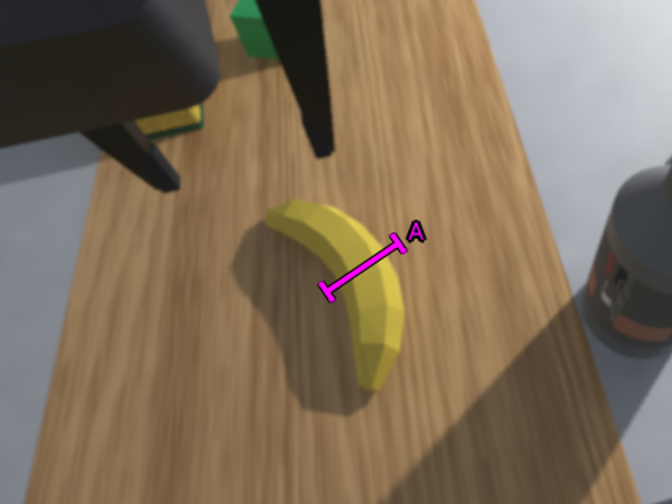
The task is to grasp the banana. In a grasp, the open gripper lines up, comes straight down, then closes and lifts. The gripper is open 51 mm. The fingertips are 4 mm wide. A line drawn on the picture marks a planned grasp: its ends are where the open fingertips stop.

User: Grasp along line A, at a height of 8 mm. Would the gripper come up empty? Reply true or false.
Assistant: false
